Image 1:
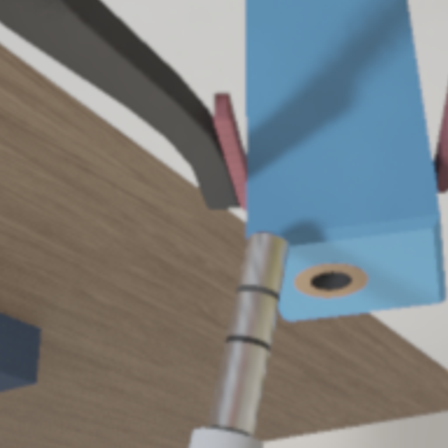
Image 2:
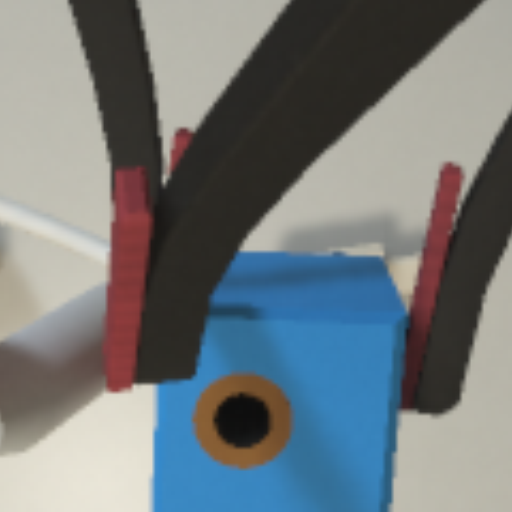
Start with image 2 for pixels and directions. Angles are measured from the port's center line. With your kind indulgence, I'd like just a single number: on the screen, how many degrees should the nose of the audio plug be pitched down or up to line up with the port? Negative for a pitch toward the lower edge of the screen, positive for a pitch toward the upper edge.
-5°
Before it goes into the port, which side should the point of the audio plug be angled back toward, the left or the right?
It should be angled back toward the left.
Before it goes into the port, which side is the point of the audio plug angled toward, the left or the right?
It's angled toward the right.
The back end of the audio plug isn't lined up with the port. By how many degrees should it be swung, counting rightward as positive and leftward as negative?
+13°
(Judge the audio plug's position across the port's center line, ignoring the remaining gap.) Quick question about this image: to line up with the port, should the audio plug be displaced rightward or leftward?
It should be displaced rightward.
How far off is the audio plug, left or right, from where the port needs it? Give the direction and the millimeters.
6.3 mm left
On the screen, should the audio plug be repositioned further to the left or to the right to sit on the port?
It should be repositioned further to the right.
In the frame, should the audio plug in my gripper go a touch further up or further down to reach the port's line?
down
